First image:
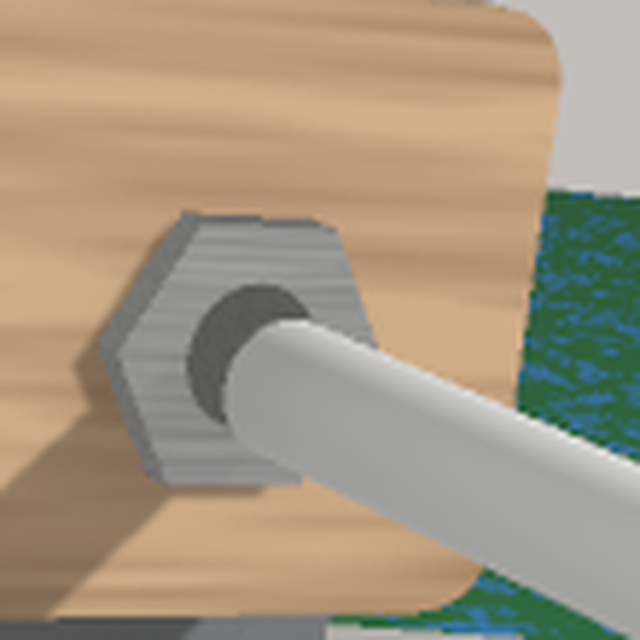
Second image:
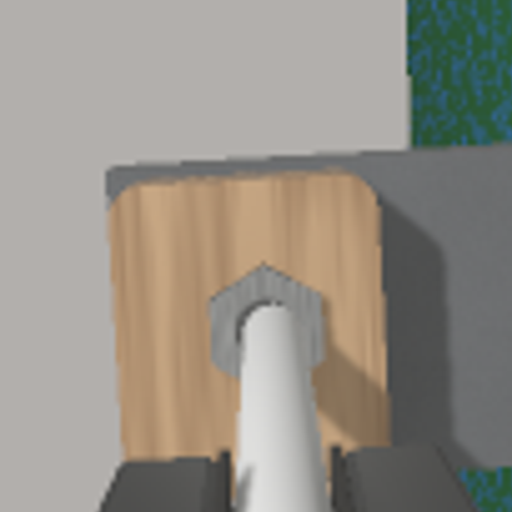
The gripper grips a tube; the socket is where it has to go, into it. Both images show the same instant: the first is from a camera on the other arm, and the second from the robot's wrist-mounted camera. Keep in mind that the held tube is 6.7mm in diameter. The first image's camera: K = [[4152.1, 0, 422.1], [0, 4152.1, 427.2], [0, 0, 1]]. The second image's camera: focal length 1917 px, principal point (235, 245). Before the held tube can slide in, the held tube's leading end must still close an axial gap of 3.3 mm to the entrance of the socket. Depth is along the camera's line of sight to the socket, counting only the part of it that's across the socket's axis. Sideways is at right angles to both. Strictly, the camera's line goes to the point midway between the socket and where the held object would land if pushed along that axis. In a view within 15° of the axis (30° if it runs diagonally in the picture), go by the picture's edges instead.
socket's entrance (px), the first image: (252, 357)
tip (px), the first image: (285, 388)
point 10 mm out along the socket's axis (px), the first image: (361, 405)
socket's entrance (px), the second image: (266, 330)
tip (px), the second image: (273, 334)
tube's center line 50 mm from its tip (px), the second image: (278, 417)
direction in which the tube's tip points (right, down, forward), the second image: [0.01, -0.10, 1.00]
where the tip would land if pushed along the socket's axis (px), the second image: (273, 330)
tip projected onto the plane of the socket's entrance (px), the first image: (250, 372)
